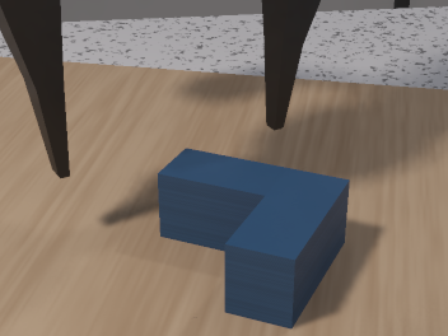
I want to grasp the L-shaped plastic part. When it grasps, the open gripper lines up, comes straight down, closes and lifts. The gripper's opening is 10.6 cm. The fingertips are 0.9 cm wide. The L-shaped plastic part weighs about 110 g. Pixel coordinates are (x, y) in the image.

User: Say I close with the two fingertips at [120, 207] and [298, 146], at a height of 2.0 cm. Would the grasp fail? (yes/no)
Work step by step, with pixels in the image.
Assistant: Way in: clear.
The fingers overlap it by 1.3 cm from their tips.
Width at the pads: 3.0 cm
Once gripped, the pads press on it about 10° from head-on.
Weight: about 110 g
Center of mass: [261, 225], 4.7 cm horizontally from the middle of where it's gripped
The pads can hold that.
Answer: no
